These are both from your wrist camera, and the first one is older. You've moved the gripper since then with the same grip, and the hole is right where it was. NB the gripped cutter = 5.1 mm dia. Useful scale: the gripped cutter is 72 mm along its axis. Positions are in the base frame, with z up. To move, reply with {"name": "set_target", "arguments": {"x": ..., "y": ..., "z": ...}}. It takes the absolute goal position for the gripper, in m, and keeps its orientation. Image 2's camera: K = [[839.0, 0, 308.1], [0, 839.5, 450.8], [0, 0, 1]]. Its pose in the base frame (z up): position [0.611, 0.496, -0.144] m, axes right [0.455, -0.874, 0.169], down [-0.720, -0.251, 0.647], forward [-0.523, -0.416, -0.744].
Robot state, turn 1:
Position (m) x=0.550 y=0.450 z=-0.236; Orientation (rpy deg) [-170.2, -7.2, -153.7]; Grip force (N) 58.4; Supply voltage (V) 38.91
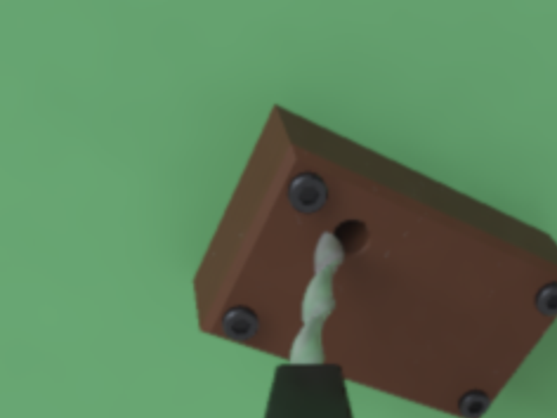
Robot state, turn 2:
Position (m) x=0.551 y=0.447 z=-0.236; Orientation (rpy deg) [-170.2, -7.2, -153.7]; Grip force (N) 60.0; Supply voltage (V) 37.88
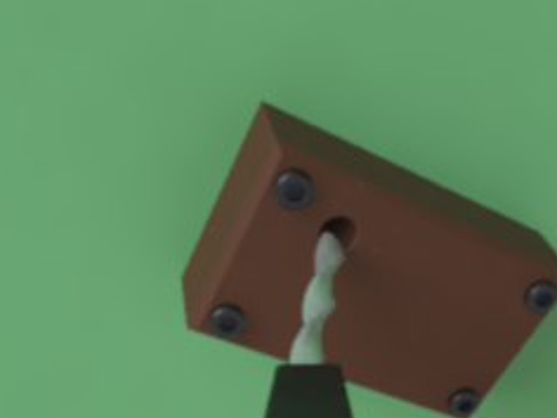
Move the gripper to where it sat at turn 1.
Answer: {"name": "set_target", "arguments": {"x": 0.550, "y": 0.450, "z": -0.236}}

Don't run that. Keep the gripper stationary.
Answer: {"name": "set_target", "arguments": {"x": 0.551, "y": 0.447, "z": -0.236}}

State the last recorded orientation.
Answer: [-170.2, -7.2, -153.7]
